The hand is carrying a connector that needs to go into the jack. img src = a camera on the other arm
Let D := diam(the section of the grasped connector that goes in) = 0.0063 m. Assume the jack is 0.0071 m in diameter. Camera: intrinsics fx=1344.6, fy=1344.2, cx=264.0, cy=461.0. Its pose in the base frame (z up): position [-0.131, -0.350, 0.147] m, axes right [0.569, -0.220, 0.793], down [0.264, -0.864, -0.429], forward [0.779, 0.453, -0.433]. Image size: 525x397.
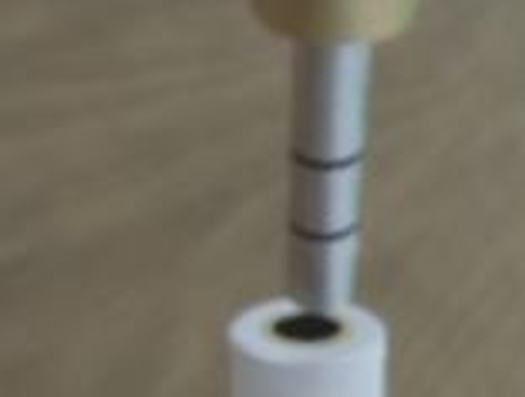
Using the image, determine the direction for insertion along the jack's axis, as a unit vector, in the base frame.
[0.63, -0.52, -0.58]
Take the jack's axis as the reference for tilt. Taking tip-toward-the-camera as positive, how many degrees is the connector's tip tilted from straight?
-14 degrees
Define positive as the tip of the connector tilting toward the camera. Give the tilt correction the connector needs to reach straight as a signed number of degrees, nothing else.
14
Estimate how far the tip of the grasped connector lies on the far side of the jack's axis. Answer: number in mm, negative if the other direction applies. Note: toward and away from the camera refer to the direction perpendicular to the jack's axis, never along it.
-1
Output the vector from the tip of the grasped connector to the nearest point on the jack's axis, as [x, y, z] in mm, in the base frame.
[0.1, 1.2, -1.0]
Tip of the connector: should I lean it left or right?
Right.
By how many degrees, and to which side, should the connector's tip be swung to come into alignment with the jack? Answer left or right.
2 degrees, right
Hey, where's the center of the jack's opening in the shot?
[307, 328]
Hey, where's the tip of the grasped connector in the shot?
[318, 299]
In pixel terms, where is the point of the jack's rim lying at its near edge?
[306, 343]
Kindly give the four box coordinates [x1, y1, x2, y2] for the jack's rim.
[271, 313, 342, 343]
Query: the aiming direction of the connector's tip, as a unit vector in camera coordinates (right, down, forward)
[-0.01, 0.71, 0.70]
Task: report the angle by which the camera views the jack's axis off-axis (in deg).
66°
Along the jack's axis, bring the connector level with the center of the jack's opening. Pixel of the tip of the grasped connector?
[317, 333]
